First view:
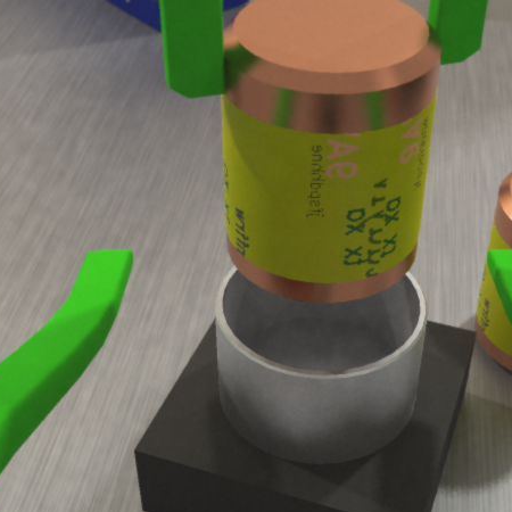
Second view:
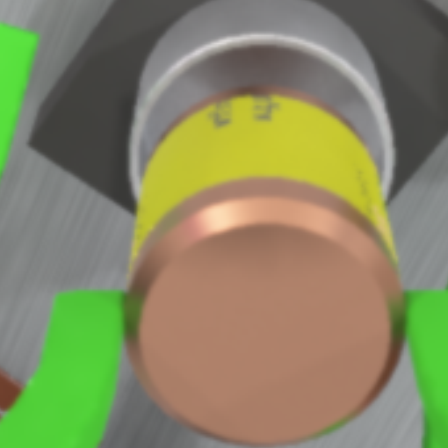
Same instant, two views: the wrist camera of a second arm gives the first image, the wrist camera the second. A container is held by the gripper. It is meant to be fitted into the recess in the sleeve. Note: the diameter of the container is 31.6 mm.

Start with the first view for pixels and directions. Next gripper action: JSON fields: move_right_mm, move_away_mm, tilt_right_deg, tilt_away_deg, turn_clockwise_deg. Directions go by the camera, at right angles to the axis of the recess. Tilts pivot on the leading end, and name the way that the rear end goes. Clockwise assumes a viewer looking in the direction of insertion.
{"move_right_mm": 0.4, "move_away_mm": -0.2, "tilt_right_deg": 0, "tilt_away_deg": 0, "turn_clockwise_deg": 0}
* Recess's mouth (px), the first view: (321, 300)
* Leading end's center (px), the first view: (321, 249)
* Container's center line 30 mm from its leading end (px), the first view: (328, 88)
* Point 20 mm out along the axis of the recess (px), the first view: (325, 207)
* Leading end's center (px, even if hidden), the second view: (260, 193)
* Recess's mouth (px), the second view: (261, 164)
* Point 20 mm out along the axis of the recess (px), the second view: (263, 223)
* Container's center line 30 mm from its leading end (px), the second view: (263, 296)
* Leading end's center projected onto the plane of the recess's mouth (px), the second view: (259, 162)
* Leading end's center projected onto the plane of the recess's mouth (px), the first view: (319, 299)
